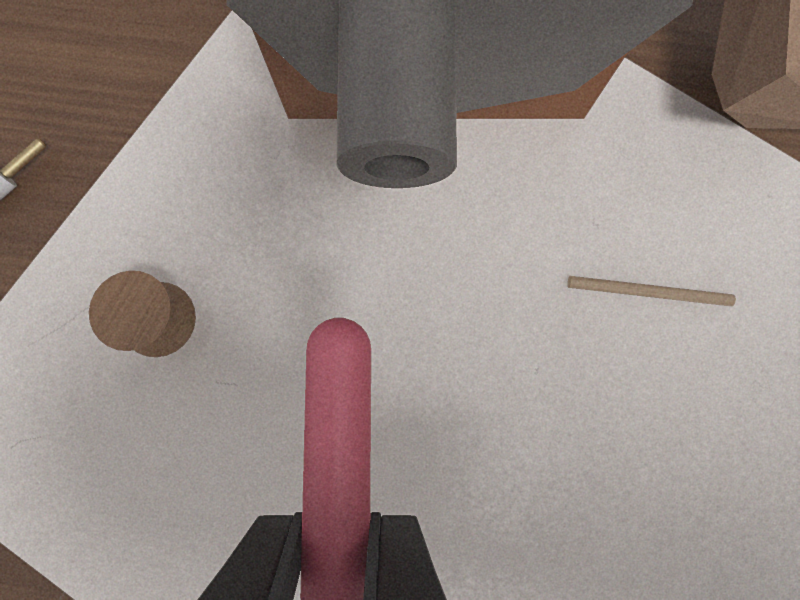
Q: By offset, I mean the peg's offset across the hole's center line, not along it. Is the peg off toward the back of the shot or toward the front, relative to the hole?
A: Toward the back

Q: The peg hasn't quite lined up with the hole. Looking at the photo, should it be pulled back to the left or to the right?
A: It should be pulled back to the right.
